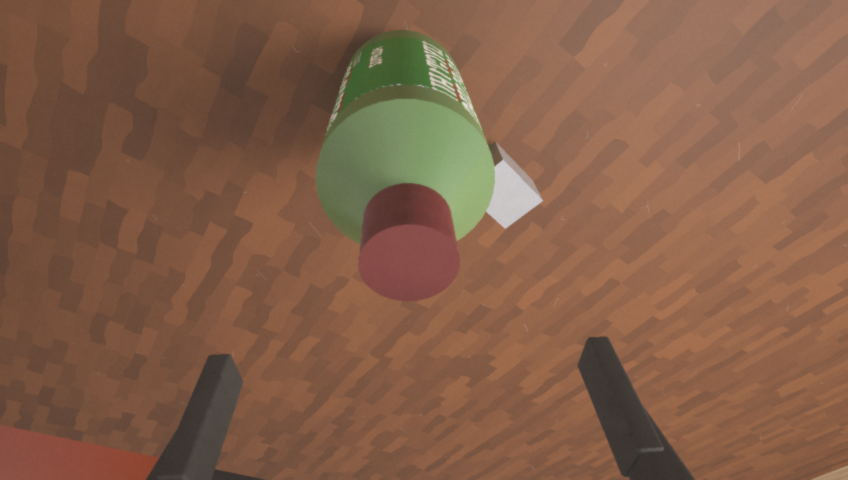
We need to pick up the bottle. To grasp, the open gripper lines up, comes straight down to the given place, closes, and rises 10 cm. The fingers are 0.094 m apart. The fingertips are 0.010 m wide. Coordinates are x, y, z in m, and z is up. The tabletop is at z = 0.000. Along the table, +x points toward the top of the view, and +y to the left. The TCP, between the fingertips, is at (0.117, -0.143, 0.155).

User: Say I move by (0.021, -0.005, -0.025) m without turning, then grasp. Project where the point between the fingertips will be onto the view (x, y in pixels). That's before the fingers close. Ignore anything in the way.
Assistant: (424, 243)

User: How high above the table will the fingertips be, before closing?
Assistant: 0.131 m

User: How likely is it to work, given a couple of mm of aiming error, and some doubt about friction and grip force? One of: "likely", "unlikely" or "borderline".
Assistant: likely

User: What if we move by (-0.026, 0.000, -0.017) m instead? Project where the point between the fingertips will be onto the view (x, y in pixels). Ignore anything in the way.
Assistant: (412, 363)

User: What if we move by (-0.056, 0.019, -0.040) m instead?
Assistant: (368, 363)
